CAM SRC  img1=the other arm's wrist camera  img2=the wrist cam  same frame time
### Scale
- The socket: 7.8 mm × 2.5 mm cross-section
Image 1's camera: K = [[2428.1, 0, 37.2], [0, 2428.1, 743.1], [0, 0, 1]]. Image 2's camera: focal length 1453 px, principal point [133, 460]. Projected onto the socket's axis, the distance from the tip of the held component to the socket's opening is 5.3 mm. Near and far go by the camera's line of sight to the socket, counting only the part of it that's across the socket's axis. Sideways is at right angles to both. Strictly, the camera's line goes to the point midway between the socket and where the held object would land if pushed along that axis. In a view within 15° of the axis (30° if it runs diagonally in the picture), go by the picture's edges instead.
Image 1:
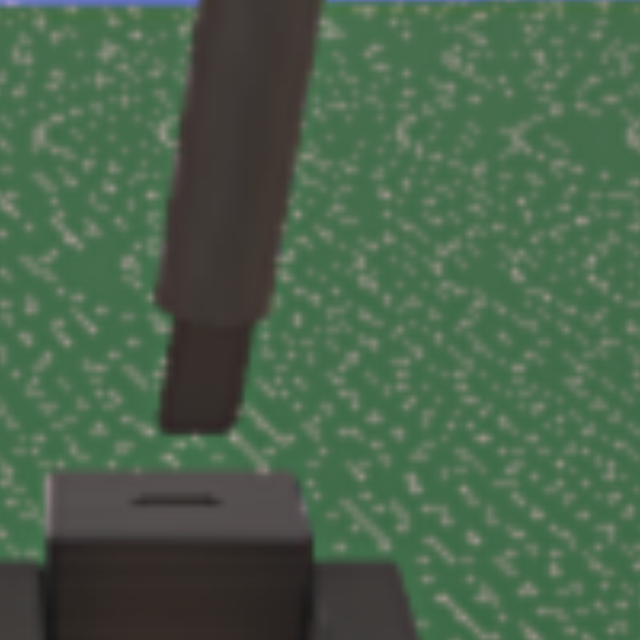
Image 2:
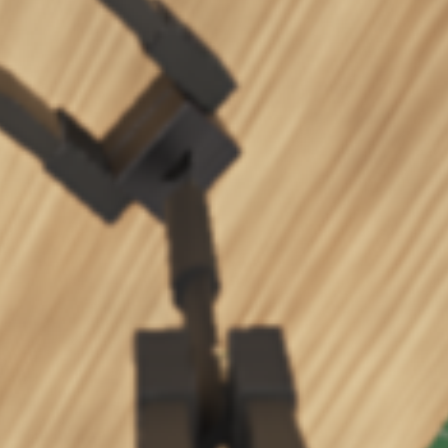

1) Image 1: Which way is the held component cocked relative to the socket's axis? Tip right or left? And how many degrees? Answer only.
6.8° left
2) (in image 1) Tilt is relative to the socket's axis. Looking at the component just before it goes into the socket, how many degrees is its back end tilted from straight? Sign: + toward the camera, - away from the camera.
+4.9°
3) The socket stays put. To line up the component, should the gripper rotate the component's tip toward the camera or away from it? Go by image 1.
Rotate the tip 4.9° toward the camera.
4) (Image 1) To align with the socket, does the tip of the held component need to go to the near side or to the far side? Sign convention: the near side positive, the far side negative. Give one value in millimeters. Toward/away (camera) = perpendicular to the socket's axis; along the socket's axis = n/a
0.7
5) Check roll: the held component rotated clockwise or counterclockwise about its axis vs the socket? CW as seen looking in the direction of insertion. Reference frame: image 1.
Counterclockwise
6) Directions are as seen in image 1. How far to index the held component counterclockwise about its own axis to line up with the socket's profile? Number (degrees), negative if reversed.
-15.2
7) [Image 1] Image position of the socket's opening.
[175, 500]
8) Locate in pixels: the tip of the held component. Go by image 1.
[191, 430]
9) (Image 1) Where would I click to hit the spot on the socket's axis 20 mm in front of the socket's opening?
[182, 236]
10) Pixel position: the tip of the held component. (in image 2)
[183, 186]
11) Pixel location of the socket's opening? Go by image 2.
[179, 168]
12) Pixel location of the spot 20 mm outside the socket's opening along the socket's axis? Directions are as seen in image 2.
[202, 209]
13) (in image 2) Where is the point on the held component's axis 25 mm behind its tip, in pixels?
[190, 244]
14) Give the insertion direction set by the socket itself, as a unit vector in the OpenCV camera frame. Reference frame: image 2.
[-0.16, -0.50, 0.85]
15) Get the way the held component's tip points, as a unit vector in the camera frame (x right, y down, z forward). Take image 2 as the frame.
[-0.01, -0.53, 0.85]
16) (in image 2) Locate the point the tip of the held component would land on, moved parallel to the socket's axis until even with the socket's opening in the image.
[178, 175]
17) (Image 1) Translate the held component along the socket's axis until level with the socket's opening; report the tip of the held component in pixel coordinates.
[189, 497]
